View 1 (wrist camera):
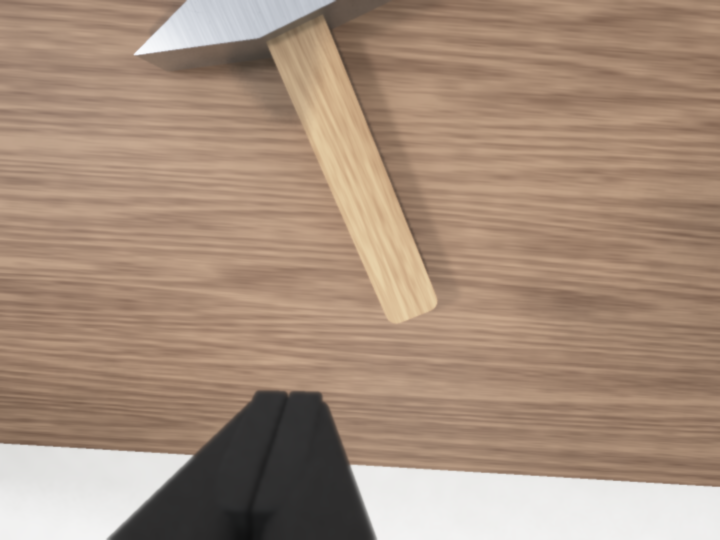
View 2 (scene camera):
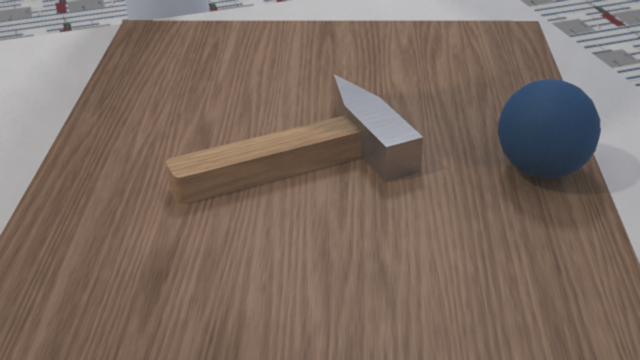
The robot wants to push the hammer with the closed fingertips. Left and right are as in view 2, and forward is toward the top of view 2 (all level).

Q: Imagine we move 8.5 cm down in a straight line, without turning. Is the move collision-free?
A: Yes
